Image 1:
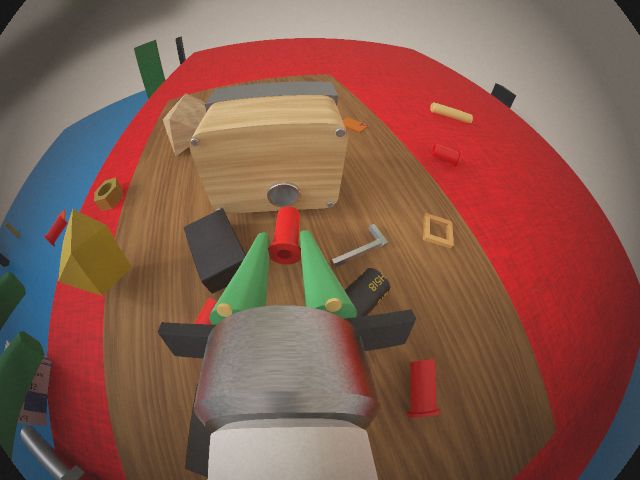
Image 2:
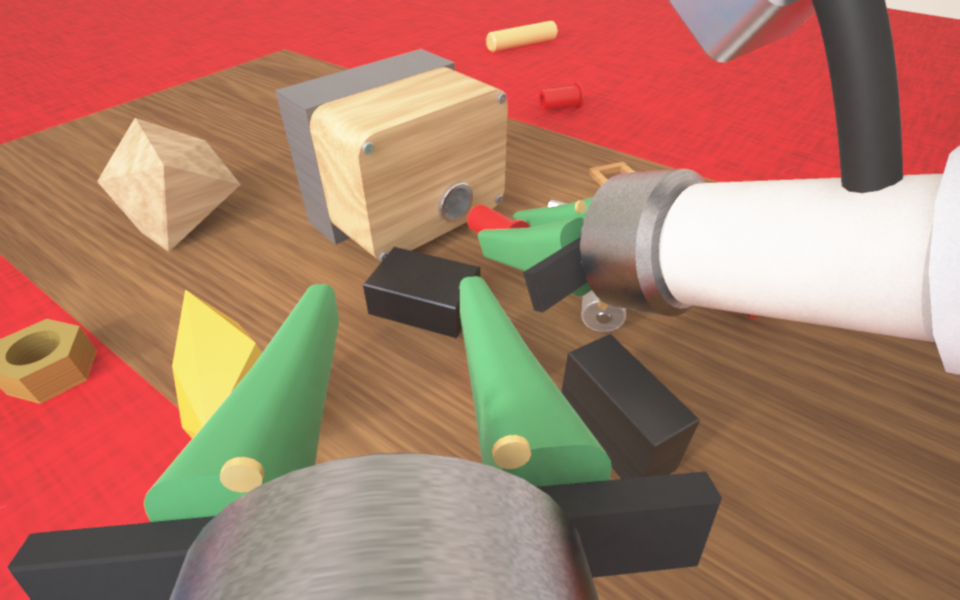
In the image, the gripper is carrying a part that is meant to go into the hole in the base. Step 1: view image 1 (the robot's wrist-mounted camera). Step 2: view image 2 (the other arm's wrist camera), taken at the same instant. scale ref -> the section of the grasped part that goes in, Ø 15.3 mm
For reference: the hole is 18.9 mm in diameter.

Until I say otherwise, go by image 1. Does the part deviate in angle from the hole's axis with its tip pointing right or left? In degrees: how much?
6 degrees right
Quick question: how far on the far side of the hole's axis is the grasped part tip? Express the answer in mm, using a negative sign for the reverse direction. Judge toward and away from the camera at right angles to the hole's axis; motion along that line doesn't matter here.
3.8
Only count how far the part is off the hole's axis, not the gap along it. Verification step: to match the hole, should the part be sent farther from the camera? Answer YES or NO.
NO
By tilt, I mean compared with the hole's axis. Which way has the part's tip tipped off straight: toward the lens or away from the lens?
Away from the lens, by 7°.
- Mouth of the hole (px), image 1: [283, 196]
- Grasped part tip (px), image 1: [288, 214]
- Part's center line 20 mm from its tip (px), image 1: [286, 237]
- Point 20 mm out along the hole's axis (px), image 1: [283, 218]
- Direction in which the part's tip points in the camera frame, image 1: [-0.02, -0.76, 0.65]
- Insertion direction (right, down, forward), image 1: [-0.10, -0.83, 0.54]
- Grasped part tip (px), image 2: [478, 217]
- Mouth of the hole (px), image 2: [457, 203]
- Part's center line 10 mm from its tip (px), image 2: [489, 223]
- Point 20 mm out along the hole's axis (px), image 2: [481, 218]
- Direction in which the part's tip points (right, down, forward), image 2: [-0.60, -0.45, 0.67]
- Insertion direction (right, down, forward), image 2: [-0.67, -0.50, 0.54]
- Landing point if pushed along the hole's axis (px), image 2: [462, 207]
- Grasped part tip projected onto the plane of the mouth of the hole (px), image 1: [288, 200]
